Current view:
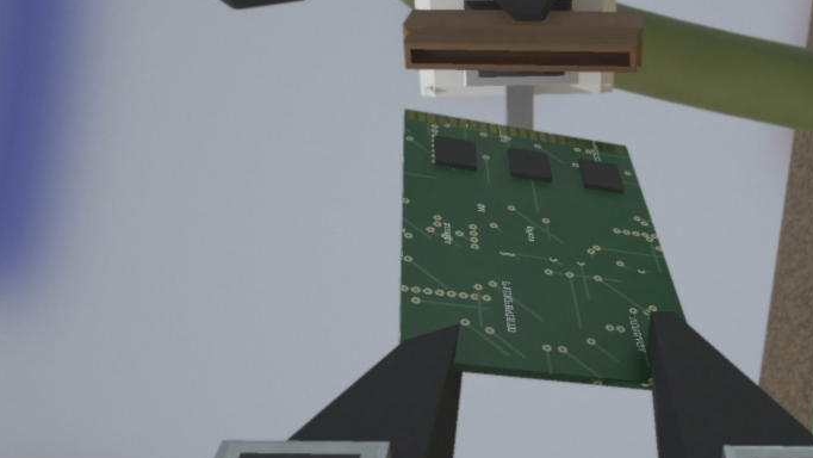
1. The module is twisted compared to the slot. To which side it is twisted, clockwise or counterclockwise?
Clockwise

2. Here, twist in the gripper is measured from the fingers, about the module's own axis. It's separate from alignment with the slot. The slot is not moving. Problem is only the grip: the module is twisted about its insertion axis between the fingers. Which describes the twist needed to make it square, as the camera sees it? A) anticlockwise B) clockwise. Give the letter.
A

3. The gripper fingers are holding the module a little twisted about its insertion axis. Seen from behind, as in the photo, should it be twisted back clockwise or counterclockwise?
Counterclockwise

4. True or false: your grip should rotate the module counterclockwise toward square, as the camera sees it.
True

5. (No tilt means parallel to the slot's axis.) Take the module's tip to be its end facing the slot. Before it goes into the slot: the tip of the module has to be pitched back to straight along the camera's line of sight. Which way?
Away from the lens

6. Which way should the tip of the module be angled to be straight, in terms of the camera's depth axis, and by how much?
Away from the camera, 8°

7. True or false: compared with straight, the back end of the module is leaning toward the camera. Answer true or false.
false

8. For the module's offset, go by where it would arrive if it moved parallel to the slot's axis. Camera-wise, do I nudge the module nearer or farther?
nearer

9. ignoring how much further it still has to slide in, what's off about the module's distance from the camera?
it's too far

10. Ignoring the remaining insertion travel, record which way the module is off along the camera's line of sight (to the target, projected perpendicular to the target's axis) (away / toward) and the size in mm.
Away, 8.9 mm

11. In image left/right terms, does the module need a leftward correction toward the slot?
Yes

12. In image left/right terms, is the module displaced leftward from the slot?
No

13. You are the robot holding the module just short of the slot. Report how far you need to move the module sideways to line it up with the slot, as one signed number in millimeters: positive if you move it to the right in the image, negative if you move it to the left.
-2.2 mm

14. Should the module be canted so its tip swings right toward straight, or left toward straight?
Right

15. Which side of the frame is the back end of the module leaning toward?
Right
